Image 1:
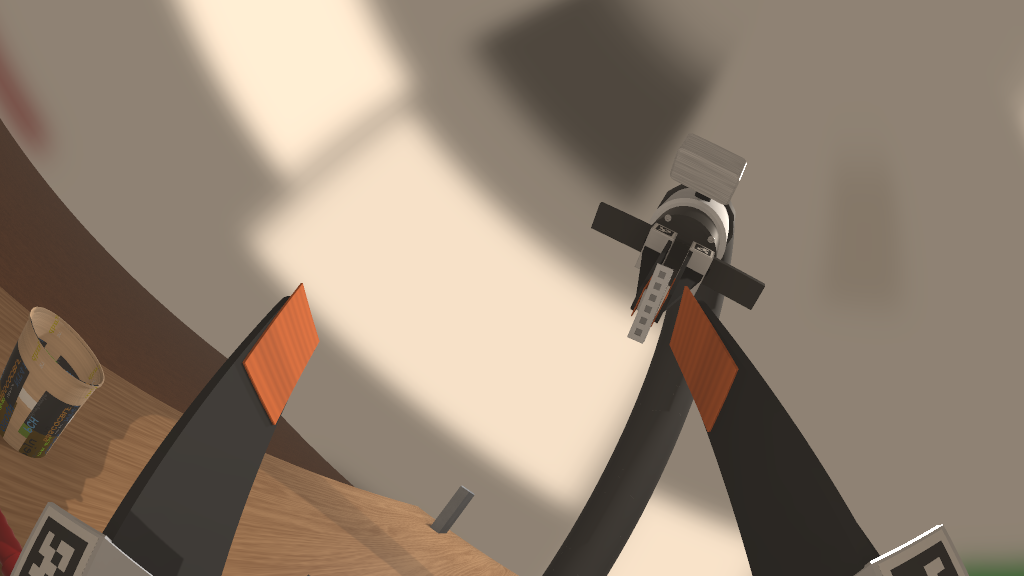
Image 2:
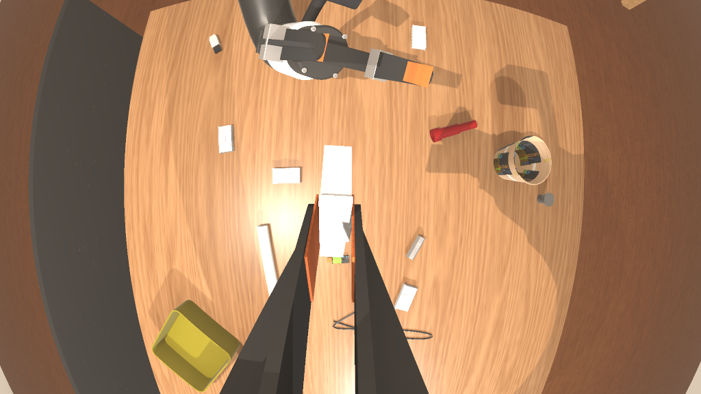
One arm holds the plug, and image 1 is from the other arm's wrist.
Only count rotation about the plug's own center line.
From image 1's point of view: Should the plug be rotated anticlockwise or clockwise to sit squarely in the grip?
clockwise
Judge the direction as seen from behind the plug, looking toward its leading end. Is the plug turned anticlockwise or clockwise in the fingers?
clockwise
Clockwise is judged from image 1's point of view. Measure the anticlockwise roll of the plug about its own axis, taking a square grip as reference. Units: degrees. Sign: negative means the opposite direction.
5
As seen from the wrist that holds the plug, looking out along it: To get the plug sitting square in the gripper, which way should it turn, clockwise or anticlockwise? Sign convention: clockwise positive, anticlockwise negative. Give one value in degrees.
-5
